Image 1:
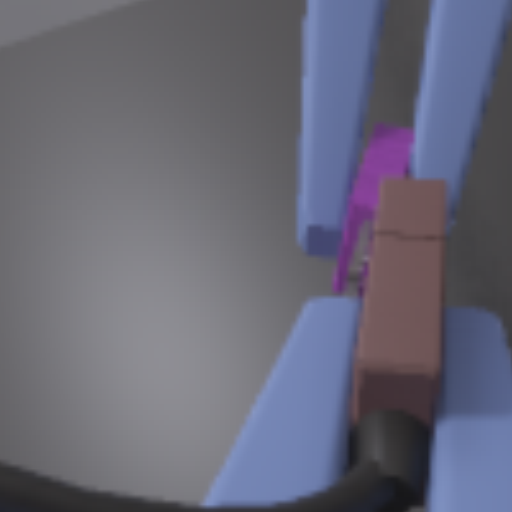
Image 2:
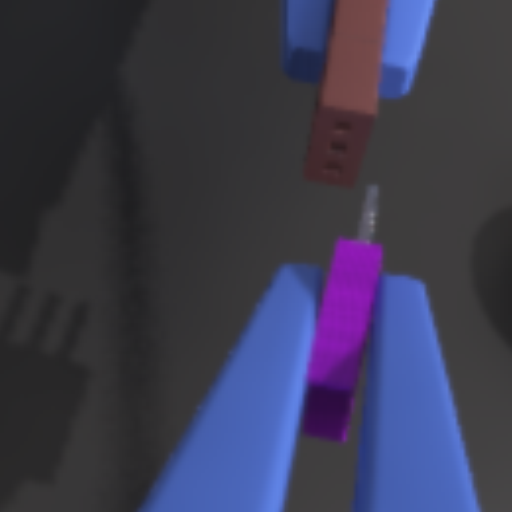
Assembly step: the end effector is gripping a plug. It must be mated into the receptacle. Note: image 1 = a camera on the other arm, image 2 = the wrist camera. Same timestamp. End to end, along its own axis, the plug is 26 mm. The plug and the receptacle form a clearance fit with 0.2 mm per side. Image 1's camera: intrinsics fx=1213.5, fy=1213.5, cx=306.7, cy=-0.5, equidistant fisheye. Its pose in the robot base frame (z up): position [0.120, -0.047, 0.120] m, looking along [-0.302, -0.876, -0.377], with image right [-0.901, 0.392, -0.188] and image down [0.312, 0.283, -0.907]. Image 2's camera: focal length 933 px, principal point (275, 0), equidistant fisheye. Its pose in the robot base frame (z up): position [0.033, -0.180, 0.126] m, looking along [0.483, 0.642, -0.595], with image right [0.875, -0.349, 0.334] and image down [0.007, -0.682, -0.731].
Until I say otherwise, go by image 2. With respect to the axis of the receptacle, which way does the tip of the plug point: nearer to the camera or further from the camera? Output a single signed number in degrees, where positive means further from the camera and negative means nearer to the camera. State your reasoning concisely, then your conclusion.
Tip at (371, 208)
20 mm back along its center line: (337, 359)
If it were straight, that would be at (351, 368)
The difference has a component of 6.6 px nearer to the camera
At about 4.37 px/mm, that's 6.6 / 4.37 = 1.5 mm
Its rear end leans asin(1.5 / 20) = 4° that way, so its tip points further from the camera
Answer: 4

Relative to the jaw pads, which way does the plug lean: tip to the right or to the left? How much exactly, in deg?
Right, 4 degrees

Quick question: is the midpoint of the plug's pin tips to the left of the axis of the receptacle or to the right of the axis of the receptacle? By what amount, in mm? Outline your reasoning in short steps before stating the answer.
Tip at (371, 208), receptacle at (337, 148)
Gap along the axis ≈ 1.0 mm
Pushed straight in, it lands at (372, 201)
Its miss has a component of 41.3 px to the right
Scale that way ≈ 9.18 px/mm
Offset = 41.3 / 9.18 = 4.5 mm
Answer: Right, 4.5 mm

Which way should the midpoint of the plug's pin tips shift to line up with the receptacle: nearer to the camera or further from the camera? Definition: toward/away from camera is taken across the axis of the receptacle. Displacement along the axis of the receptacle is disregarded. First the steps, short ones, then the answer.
Image 2: tip at (371, 208), receptacle at (337, 148)
Image 1: tip at (345, 307), receptacle at (409, 241)
Let g be the gap along the axis, d the offset away from image 2's camera, and s the offset to the right in image 2
s ≈ 4.5 mm
In image 2 it looks 6.1 mm out along the axis: 0.78 g + 0.63 d - 0.02 s = 6.1
In image 1 it looks -6.7 mm out along the axis: 0.49 g - 0.87 d + 0.09 s = -6.7
Solving: g = 0.9 mm, d = 8.7 mm
Answer: Nearer

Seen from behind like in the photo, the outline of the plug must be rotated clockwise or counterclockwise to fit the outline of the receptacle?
clockwise

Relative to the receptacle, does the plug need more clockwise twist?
Yes.

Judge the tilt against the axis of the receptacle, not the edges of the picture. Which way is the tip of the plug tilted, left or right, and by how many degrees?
Right, 4 degrees

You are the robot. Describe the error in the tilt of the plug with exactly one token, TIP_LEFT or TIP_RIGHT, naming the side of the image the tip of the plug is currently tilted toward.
TIP_RIGHT
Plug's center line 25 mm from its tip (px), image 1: (385, 175)
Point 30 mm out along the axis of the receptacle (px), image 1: (420, 109)
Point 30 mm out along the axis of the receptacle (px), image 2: (296, 410)
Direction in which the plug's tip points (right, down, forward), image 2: [0.23, -0.59, 0.77]
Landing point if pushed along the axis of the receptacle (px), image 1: (344, 313)

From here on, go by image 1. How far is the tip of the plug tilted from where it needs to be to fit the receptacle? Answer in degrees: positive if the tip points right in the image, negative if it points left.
-5°

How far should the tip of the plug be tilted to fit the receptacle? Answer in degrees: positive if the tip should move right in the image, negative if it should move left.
+5°
